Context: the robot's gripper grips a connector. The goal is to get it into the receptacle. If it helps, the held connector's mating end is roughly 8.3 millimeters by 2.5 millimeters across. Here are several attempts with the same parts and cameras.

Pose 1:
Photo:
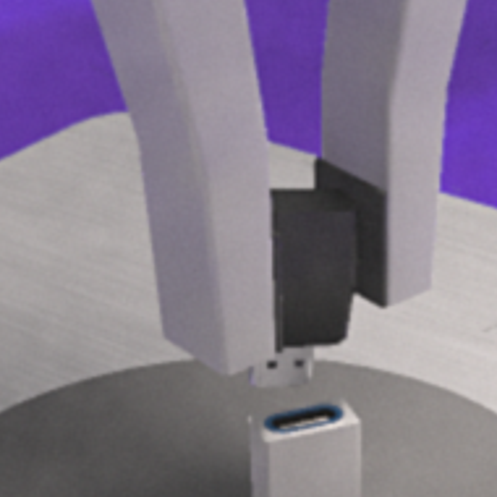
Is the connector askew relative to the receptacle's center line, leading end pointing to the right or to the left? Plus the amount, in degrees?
9° left

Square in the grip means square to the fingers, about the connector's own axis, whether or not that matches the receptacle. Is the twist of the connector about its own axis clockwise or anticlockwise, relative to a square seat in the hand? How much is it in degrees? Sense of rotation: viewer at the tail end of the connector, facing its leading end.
19° clockwise

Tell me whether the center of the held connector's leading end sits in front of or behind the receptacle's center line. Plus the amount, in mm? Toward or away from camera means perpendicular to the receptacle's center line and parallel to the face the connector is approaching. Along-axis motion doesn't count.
1.5 mm in front

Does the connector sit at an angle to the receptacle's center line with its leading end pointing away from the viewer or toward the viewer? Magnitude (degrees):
3° toward

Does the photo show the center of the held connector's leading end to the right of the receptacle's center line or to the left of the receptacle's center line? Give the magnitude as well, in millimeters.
3.1 mm left
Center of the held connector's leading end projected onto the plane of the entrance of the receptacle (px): (280, 425)
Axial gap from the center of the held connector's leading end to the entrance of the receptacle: 6.4 mm

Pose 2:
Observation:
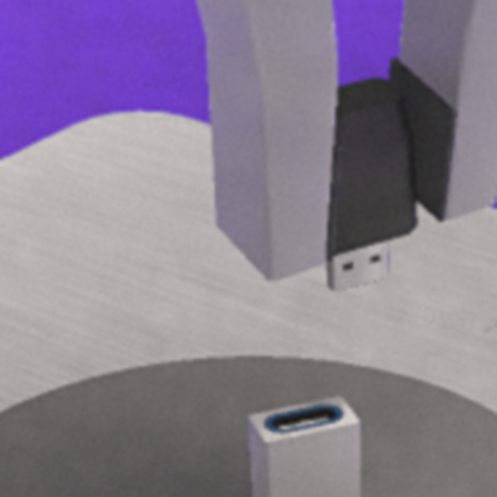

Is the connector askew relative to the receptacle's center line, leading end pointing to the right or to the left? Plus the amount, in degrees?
3° right

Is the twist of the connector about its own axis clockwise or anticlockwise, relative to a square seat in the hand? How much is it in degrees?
10° clockwise

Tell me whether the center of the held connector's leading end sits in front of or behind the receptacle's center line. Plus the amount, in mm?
0.2 mm behind

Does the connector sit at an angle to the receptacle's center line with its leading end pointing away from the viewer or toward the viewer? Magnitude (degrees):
5° away

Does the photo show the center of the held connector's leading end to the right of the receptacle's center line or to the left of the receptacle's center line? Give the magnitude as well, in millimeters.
7.3 mm right
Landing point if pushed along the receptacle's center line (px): (360, 417)
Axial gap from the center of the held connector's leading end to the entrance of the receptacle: 19.9 mm

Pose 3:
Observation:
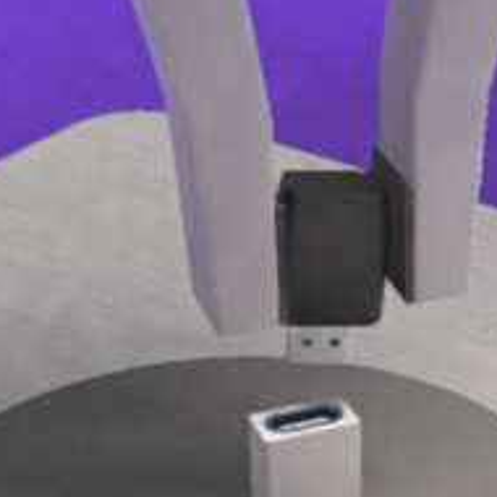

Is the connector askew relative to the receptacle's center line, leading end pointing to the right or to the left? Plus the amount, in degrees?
6° left

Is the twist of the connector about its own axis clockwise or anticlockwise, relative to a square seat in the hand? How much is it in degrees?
9° clockwise

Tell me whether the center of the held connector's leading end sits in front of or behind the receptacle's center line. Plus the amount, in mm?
4.2 mm behind

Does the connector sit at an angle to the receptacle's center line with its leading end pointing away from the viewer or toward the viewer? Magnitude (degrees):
2° toward

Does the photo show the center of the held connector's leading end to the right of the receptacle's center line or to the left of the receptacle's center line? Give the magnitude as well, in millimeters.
1.9 mm right
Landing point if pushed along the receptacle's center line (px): (318, 401)
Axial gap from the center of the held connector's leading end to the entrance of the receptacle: 6.2 mm

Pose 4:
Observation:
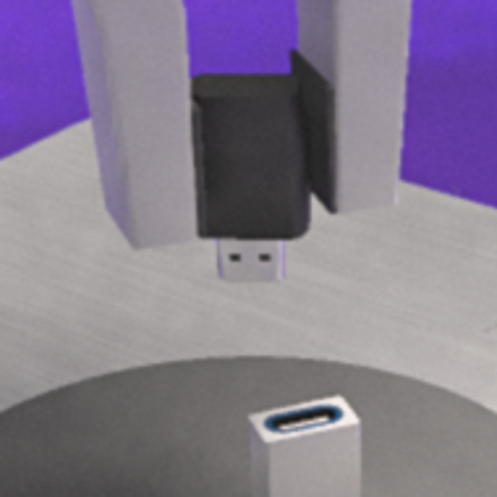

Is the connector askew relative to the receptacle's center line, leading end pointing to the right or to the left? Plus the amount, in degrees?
0°

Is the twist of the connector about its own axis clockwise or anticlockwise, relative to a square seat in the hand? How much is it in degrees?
24° clockwise

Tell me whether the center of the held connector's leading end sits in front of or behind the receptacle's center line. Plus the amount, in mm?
2.8 mm in front

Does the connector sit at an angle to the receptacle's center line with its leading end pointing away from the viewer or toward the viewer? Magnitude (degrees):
0°

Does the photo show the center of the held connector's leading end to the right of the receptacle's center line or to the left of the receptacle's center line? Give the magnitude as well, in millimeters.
5.9 mm left
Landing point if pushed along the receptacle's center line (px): (258, 431)
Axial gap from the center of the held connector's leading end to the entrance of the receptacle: 22.3 mm

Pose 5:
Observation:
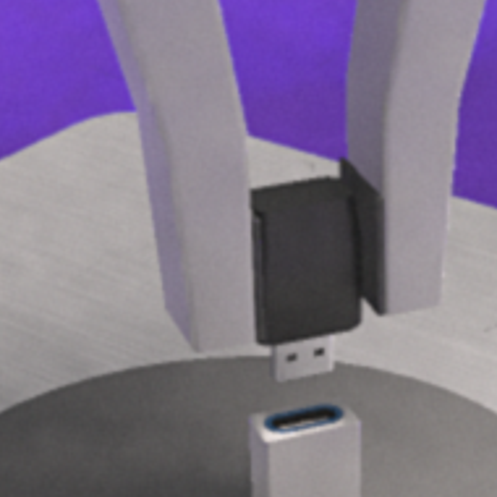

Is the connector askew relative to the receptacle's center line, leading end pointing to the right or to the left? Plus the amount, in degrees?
0°

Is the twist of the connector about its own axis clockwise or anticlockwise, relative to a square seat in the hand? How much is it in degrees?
0°

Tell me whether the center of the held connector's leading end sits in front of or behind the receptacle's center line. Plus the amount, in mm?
0.0 mm

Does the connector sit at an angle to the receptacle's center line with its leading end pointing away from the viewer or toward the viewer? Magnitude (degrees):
0°

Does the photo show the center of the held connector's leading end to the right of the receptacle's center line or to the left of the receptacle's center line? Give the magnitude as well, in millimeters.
0.0 mm
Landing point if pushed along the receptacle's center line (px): (303, 418)
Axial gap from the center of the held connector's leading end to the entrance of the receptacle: 6.8 mm

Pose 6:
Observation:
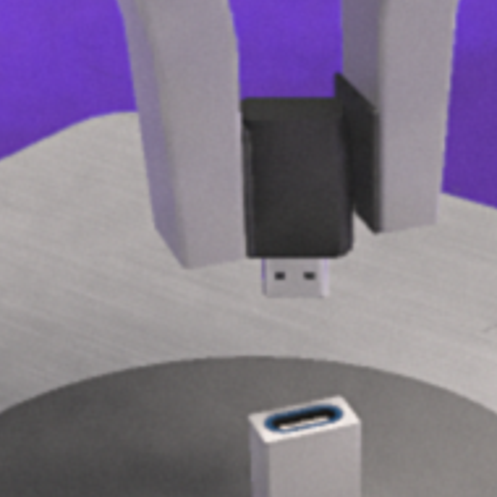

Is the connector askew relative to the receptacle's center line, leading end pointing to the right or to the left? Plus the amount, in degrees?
0°

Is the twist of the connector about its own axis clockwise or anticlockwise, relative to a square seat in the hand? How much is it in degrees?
23° clockwise

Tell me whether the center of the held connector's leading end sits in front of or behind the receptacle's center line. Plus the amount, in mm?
1.5 mm behind

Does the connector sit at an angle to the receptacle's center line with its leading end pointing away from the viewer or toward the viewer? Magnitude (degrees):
0°

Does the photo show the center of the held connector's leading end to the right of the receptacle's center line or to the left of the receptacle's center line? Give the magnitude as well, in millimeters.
0.6 mm left
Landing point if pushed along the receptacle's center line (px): (299, 412)
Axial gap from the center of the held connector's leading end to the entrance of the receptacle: 17.4 mm

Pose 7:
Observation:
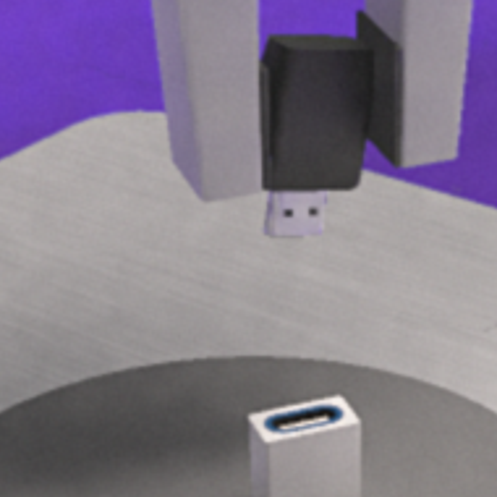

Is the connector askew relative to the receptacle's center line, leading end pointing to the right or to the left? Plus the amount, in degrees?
10° left

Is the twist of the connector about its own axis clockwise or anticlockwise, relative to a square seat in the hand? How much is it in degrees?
8° anticlockwise

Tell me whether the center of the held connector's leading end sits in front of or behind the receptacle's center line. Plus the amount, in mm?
11.0 mm behind

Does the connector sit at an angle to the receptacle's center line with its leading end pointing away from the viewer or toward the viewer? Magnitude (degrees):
8° toward

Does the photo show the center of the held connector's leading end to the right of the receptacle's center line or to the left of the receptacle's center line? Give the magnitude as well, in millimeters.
0.8 mm left
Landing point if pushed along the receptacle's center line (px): (296, 376)
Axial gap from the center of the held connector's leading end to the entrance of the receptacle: 21.2 mm
